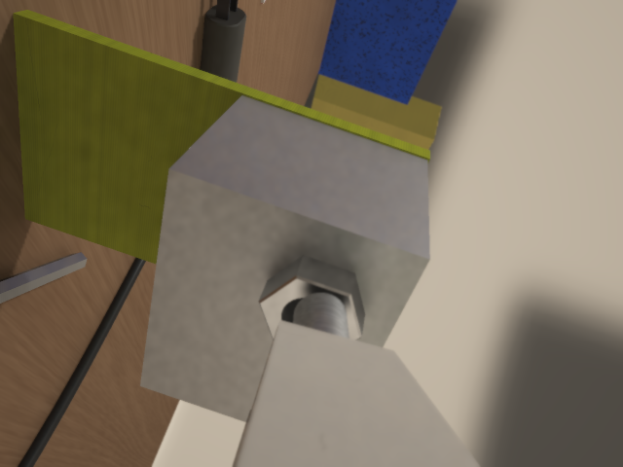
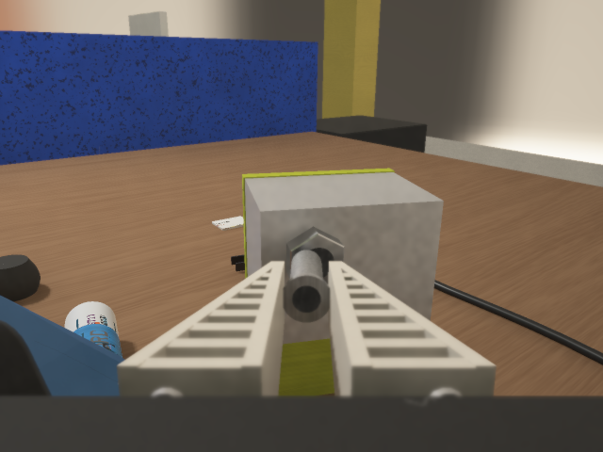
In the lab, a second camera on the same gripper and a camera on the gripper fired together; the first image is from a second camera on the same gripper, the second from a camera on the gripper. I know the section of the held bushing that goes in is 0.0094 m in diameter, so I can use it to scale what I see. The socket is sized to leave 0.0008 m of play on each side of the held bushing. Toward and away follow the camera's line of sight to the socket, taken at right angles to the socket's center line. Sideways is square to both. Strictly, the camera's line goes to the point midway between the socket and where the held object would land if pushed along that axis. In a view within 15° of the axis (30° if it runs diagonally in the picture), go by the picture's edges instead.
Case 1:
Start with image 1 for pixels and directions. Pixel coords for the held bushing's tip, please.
[320, 316]
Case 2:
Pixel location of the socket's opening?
[309, 320]
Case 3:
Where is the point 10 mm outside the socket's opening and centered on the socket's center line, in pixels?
[298, 360]
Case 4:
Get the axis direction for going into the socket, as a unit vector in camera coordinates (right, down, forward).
[0.17, -0.53, 0.83]
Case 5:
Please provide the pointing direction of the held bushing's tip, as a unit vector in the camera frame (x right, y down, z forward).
[0.00, -0.37, 0.93]
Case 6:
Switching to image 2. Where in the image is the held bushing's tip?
[306, 264]
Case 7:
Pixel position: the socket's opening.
[317, 263]
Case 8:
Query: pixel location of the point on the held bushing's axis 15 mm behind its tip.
[306, 280]
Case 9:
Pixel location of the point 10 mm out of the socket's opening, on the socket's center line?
[326, 276]
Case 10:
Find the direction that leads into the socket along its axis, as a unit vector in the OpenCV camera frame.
[-0.23, -0.32, 0.92]
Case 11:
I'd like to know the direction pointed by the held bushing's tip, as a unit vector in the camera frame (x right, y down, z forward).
[0.00, -0.22, 0.97]
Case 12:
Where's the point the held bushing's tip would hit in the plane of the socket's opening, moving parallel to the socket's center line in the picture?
[304, 261]
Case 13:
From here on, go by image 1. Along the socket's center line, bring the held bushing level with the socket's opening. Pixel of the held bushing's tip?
[322, 306]
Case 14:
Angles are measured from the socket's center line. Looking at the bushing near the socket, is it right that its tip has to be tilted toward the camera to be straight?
Yes
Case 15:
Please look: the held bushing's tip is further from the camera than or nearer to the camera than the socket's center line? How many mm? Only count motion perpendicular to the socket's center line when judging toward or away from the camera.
4.2 mm nearer
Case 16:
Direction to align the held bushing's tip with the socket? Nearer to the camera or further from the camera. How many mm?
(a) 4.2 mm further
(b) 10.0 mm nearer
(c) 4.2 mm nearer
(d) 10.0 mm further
a
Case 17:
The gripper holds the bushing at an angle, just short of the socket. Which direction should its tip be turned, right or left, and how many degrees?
Right, 8 degrees
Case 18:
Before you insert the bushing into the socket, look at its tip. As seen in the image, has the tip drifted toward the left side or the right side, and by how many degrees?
The left side, 8 degrees
